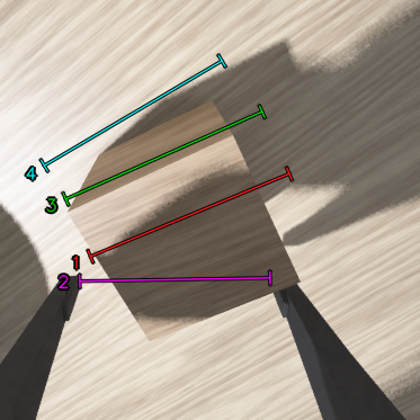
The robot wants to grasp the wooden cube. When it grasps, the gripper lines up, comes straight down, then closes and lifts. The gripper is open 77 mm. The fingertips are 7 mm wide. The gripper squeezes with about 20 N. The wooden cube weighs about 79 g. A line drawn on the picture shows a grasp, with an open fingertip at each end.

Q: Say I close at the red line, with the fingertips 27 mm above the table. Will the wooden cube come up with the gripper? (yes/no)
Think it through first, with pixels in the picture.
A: Open fingertips: (90, 256) and (289, 173)
Way in: clear.
The fingers overlap it by 24 mm from their tips.
Width at the pads: 50 mm
Once gripped, the pads press on it head-on.
Weight: about 79 g
Center of mass: (183, 208), 3 mm horizontally from the middle of where it's gripped
The pads can hold that.
Answer: yes
